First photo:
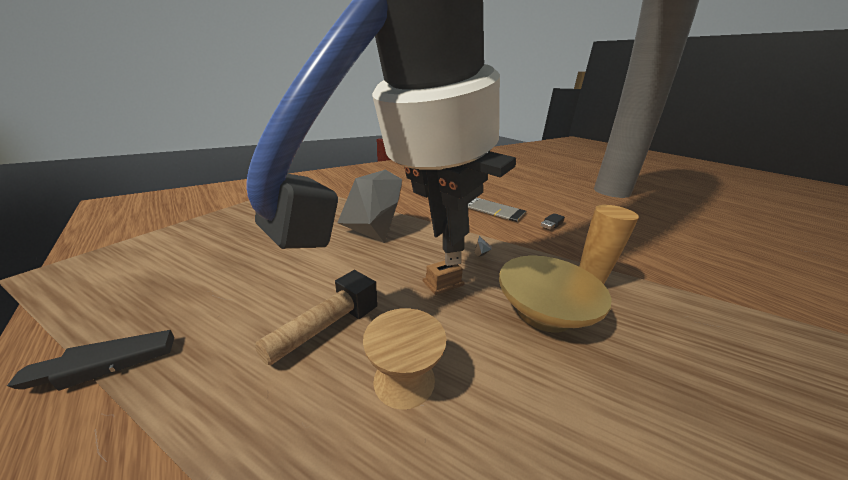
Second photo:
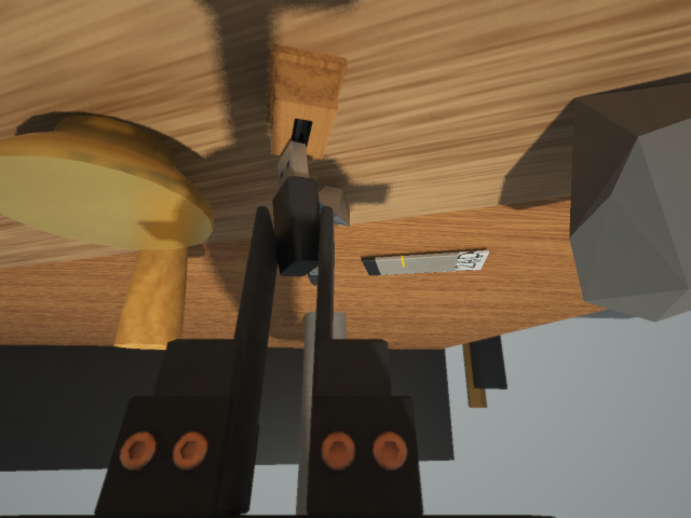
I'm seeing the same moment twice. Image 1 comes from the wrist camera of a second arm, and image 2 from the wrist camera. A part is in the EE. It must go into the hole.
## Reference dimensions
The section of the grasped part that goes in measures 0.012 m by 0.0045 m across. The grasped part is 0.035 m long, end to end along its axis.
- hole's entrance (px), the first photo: (444, 267)
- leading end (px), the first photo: (453, 263)
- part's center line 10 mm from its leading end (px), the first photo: (453, 252)
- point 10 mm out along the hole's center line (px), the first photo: (445, 256)
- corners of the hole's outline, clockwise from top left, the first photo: (436, 267), (449, 263), (453, 266), (439, 270)
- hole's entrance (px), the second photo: (300, 134)
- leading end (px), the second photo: (291, 153)
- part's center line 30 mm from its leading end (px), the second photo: (298, 249)
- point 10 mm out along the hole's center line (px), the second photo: (299, 165)
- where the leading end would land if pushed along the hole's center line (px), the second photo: (291, 146)
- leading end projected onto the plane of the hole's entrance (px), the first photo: (452, 266)
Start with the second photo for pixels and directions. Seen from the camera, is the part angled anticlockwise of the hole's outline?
No
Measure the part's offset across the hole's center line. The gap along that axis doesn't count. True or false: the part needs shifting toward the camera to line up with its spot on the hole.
True
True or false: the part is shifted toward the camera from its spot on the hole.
False
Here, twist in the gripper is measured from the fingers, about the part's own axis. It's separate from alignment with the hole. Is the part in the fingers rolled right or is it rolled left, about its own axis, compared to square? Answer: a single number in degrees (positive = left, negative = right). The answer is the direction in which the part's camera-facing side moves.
-28
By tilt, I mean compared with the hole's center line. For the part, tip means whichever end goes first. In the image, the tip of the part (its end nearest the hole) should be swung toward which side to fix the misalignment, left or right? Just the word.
right
